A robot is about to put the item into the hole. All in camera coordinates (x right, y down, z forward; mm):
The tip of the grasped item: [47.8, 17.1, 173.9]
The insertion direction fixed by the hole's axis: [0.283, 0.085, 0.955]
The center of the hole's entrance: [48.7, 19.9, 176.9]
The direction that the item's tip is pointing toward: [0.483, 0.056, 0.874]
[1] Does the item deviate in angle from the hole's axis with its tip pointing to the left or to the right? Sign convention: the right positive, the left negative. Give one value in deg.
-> 12
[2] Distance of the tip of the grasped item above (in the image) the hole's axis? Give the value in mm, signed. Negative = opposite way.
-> 2.5
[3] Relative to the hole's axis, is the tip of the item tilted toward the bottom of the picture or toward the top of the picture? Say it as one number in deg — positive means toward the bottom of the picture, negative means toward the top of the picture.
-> -1
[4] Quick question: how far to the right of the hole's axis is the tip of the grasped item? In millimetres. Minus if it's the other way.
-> 0.1
